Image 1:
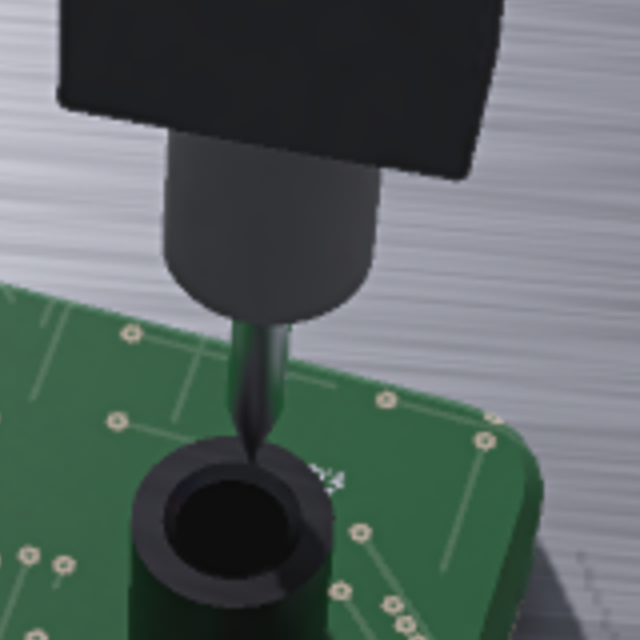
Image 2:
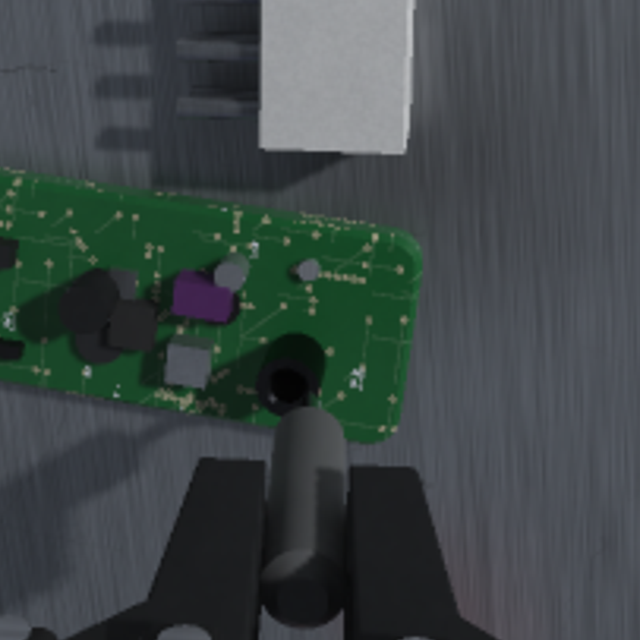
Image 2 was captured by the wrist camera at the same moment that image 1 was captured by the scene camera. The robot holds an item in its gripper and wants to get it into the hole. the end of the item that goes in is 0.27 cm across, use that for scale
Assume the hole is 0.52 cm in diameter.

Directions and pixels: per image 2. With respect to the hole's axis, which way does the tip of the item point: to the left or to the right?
Left

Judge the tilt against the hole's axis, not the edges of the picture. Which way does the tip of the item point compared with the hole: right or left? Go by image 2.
Left
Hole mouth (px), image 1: (232, 520)
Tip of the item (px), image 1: (250, 458)
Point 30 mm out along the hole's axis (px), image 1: (254, 119)
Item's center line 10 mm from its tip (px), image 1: (262, 314)
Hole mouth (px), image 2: (287, 388)
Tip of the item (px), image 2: (310, 391)
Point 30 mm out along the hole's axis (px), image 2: (253, 493)
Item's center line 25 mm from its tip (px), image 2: (307, 478)
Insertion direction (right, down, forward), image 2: [0.15, -0.23, 0.96]
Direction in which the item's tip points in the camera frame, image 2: [0.05, -0.23, 0.97]
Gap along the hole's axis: 0 mm
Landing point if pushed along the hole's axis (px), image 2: (310, 391)
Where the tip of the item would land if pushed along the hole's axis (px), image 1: (250, 460)

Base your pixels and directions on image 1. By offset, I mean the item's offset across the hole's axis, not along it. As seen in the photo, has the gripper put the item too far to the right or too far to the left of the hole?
It has put it too far to the right.

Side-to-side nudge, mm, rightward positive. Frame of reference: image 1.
-1 mm
